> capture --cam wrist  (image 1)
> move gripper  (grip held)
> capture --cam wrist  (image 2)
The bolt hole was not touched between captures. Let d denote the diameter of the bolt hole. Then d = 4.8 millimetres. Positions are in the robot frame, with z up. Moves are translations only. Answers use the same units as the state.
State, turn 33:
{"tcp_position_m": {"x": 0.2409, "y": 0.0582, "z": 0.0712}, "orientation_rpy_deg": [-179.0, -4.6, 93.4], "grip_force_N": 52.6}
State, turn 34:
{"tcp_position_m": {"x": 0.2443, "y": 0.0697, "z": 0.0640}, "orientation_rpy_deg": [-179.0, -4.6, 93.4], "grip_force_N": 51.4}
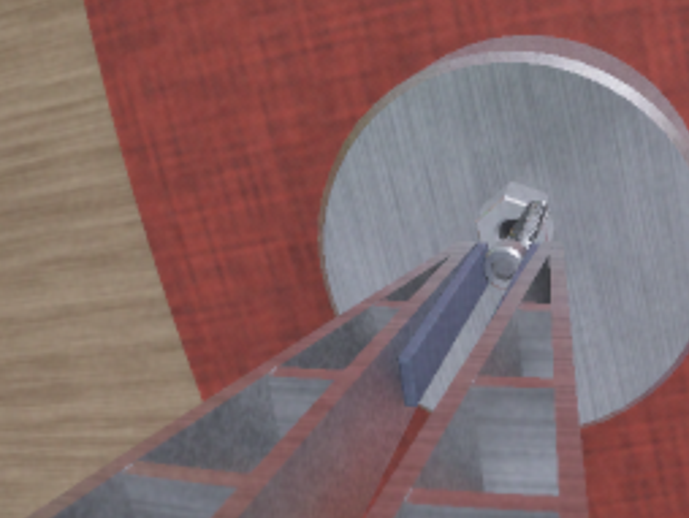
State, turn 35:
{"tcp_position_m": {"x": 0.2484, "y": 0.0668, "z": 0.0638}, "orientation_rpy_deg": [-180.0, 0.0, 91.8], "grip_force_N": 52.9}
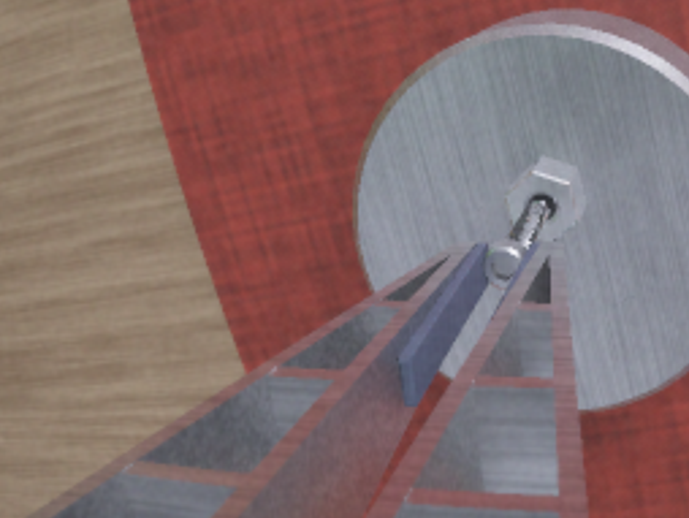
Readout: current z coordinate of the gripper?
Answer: 0.0638 m

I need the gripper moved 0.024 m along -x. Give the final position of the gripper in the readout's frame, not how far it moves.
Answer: {"x": 0.2244, "y": 0.0668, "z": 0.0638}
